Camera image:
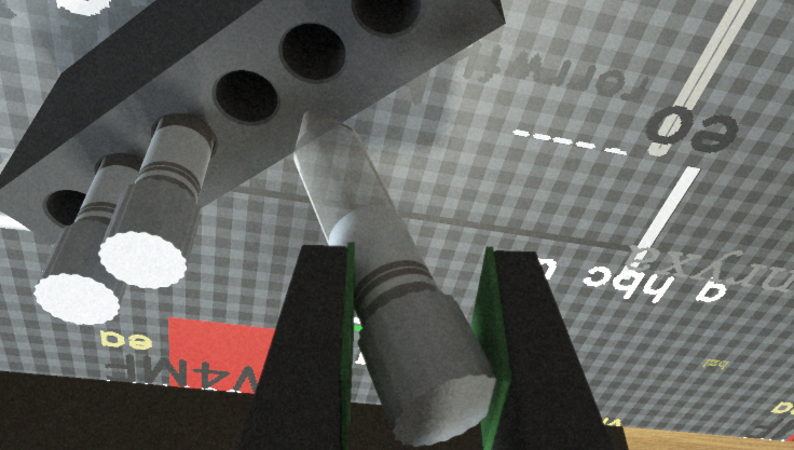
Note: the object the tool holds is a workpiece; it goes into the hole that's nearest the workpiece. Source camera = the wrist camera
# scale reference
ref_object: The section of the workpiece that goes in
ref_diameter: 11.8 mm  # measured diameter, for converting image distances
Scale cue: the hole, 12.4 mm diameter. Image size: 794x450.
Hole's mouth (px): (313, 53)
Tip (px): (311, 116)
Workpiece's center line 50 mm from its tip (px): (407, 324)
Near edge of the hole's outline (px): (317, 25)
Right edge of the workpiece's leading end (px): (319, 116)
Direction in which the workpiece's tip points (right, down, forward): [-0.39, -0.69, 0.61]
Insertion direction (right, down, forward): [-0.06, -0.71, 0.70]
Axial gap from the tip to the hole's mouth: 18.1 mm
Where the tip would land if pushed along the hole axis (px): (318, 63)
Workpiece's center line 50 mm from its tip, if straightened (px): (281, 337)
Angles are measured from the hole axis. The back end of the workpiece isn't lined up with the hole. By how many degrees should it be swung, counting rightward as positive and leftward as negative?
-19°
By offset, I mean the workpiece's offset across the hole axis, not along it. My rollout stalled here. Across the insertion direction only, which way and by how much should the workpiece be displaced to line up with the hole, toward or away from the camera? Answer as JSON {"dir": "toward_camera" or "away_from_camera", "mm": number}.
{"dir": "toward_camera", "mm": 1.8}
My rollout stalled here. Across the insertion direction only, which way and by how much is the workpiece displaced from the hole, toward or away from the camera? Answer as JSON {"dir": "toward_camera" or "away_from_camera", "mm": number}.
{"dir": "away_from_camera", "mm": 1.8}
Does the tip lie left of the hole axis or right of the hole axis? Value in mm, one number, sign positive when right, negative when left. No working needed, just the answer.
1.2
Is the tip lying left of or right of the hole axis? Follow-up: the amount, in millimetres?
Right, 1.2 mm
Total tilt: 20 degrees
